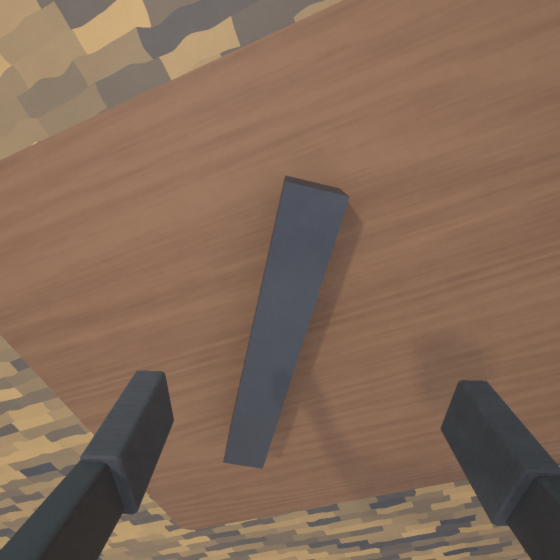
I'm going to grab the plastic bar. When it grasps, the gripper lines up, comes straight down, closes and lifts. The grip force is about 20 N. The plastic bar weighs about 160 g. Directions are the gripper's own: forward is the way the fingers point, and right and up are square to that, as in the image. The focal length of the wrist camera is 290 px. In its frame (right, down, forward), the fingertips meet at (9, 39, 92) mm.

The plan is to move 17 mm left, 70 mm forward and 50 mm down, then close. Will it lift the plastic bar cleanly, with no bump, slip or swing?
No

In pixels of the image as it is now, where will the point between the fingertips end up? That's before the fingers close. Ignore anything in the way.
(266, 367)

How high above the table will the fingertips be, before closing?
30 mm
